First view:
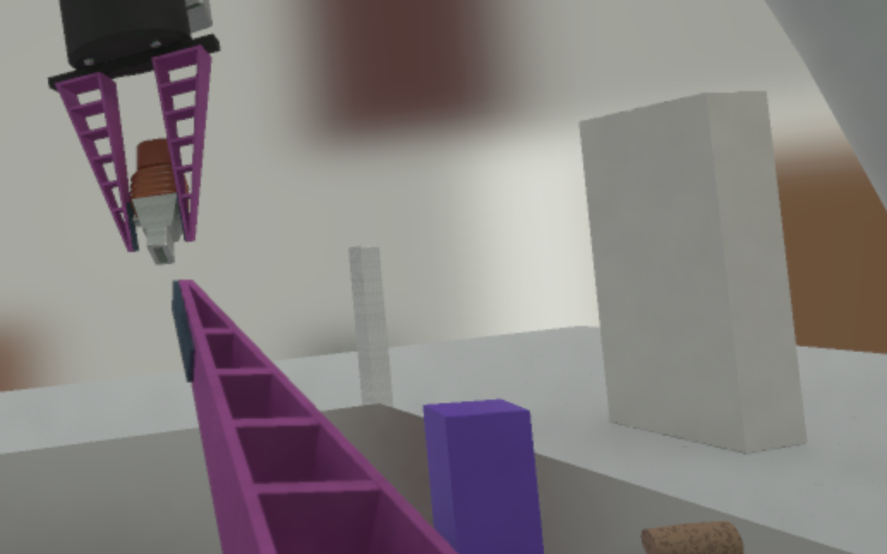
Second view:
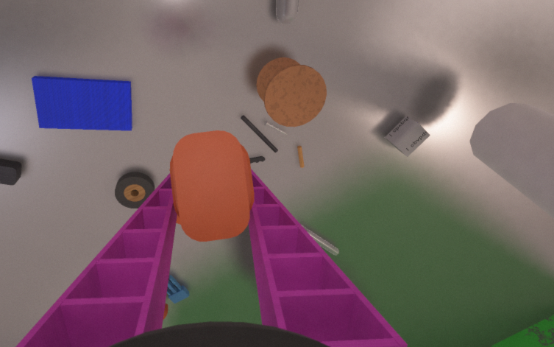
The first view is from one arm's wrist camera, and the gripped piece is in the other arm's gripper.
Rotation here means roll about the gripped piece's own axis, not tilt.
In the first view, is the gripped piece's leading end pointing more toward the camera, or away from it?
toward

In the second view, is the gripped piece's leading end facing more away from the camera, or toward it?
away

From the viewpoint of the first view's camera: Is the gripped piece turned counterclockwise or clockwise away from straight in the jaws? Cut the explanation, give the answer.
clockwise
